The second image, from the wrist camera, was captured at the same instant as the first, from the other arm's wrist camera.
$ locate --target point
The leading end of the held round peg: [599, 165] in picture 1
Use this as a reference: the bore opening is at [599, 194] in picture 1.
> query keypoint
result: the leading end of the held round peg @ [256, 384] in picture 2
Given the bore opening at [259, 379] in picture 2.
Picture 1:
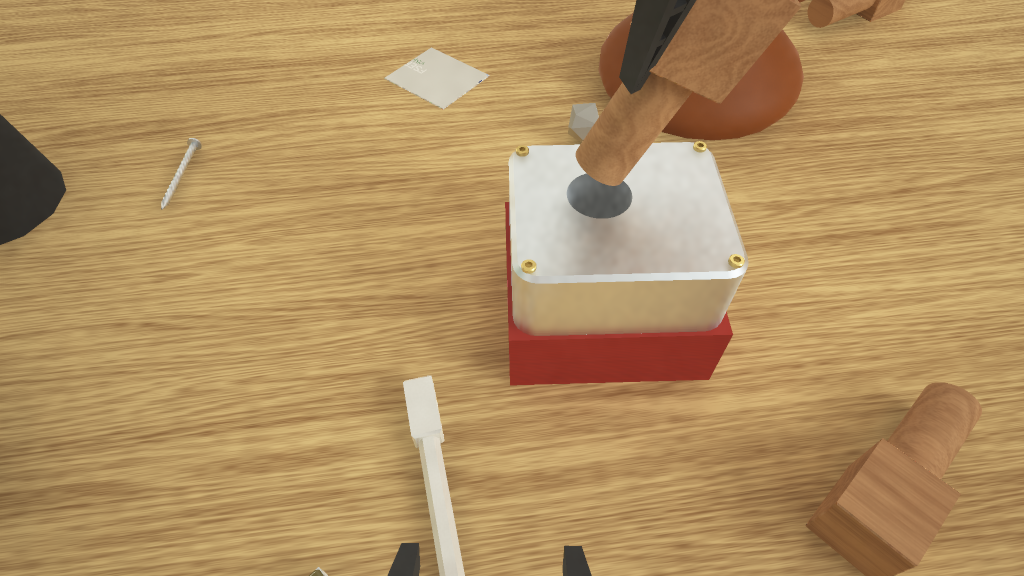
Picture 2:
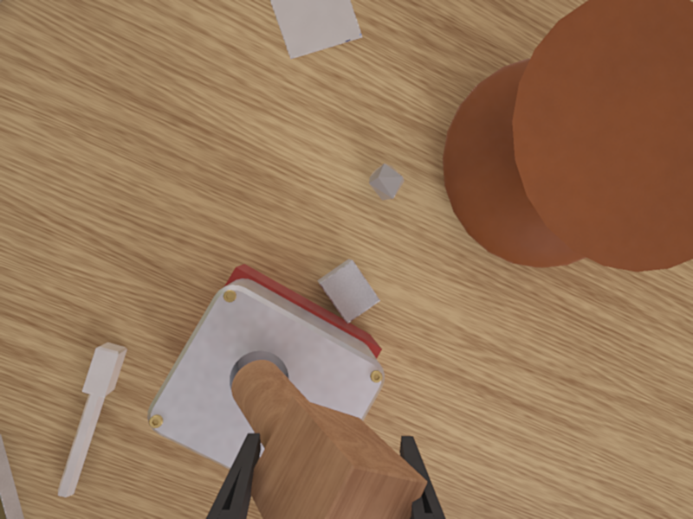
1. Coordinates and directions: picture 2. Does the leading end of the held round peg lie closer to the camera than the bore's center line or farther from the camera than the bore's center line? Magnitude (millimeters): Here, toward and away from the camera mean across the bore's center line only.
Closer, 2 mm
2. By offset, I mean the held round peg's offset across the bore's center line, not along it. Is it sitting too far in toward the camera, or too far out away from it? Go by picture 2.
Too far in toward the camera
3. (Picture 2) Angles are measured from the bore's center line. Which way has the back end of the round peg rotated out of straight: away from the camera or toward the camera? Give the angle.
Away from the camera, 3°
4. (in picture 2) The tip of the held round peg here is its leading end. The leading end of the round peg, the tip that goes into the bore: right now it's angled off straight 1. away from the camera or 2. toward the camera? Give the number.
2
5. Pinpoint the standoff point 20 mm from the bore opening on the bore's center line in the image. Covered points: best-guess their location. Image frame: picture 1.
[605, 152]
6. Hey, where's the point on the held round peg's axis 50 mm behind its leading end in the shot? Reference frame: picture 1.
[689, 42]
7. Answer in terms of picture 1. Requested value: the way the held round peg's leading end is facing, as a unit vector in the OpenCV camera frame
[-0.44, 0.59, 0.67]
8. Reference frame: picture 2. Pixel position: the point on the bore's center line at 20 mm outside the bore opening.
[254, 397]
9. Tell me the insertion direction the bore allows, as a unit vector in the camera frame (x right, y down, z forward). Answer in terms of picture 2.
[-0.12, -0.03, 0.99]
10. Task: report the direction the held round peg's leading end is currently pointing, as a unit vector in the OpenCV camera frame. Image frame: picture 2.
[-0.52, -0.20, 0.83]
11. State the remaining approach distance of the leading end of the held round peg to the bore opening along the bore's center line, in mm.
12 mm
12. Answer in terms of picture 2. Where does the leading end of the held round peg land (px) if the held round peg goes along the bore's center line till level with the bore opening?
[259, 374]
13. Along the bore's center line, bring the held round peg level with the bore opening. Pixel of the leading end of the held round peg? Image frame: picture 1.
[595, 190]
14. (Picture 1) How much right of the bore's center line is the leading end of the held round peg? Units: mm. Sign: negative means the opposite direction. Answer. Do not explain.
-1
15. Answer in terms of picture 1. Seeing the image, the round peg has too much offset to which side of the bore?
The left
